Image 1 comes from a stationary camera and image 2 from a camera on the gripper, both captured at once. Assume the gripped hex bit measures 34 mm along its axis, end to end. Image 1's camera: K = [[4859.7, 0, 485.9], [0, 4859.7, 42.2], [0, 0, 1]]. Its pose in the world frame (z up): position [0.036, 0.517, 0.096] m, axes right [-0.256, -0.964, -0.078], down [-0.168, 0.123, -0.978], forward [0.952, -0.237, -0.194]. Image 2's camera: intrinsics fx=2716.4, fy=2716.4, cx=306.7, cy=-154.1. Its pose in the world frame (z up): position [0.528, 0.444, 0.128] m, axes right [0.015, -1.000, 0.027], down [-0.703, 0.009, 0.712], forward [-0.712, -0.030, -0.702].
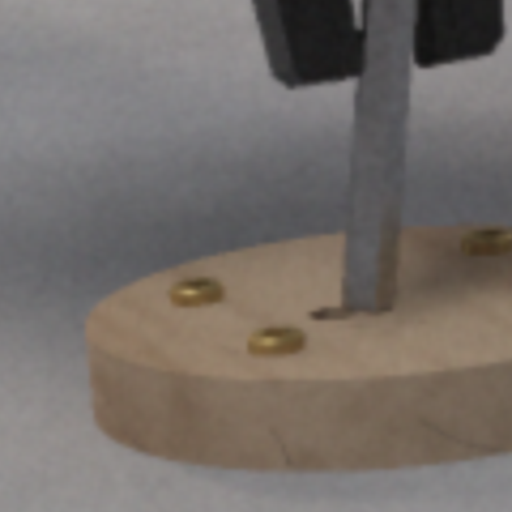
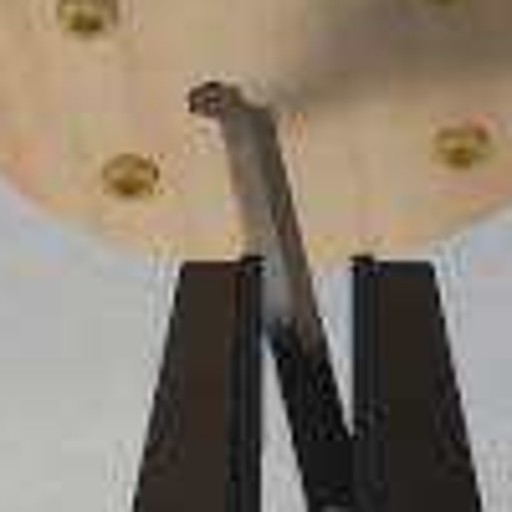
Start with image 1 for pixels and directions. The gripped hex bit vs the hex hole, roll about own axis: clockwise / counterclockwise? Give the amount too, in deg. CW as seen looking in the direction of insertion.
Hard to tell from this view: probably between 17 deg clockwise and 14 deg counterclockwise. A closer look or another angle would help.
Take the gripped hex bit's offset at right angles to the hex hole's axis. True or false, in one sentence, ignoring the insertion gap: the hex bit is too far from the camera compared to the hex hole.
False, it is not too far from the camera.
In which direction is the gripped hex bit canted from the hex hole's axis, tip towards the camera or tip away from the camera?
Towards
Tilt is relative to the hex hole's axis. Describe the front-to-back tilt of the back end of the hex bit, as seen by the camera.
Leaning away from the camera
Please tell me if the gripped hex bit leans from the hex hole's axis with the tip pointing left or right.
Left
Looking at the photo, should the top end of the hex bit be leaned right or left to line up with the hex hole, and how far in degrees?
Left, 9°
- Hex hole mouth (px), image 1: (335, 313)
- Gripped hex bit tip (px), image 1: (367, 308)
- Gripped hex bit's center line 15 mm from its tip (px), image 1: (381, 109)
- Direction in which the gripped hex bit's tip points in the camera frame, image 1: [-0.07, 0.99, 0.12]
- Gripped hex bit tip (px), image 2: (245, 120)
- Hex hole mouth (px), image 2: (215, 100)
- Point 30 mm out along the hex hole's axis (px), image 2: (217, 474)
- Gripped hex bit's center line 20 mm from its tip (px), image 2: (298, 350)
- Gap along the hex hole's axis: 0.4 mm
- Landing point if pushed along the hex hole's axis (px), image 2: (245, 115)
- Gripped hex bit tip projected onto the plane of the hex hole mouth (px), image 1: (367, 314)
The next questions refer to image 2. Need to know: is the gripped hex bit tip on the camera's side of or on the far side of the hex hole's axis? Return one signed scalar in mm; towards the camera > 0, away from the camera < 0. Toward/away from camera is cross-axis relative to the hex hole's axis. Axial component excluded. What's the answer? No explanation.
-1.7
